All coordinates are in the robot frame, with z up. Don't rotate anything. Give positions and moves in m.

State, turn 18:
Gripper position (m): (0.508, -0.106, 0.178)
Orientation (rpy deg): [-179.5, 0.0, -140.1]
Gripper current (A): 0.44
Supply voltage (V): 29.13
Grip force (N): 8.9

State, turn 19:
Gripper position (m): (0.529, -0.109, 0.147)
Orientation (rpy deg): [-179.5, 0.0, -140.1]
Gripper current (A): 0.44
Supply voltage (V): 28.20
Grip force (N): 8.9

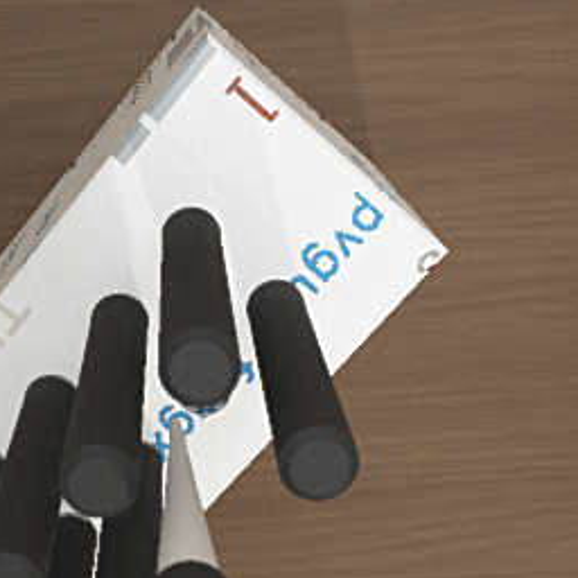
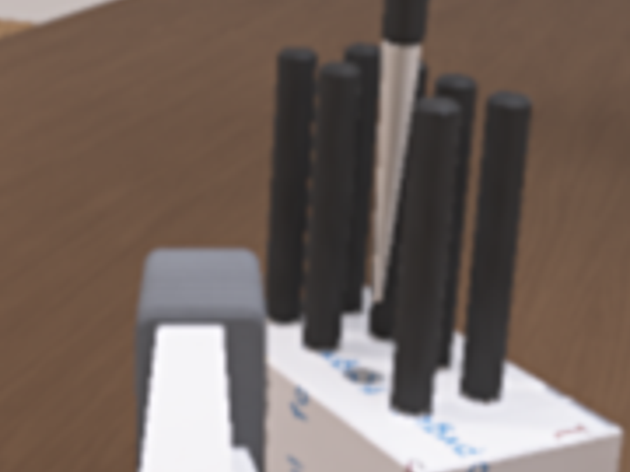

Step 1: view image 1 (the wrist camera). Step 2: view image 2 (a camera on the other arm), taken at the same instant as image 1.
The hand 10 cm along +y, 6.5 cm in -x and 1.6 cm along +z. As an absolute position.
(0.464, -0.009, 0.163)
